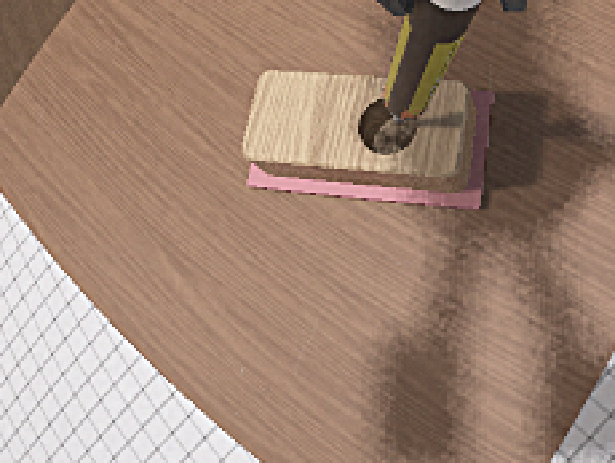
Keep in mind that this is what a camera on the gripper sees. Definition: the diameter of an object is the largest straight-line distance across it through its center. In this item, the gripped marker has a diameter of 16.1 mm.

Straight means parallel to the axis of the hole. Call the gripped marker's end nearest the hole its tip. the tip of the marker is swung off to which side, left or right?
left
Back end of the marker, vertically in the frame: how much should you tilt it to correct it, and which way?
3.2°, up
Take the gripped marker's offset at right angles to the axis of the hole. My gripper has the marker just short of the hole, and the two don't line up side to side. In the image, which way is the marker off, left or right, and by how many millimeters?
Right, 4.9 mm
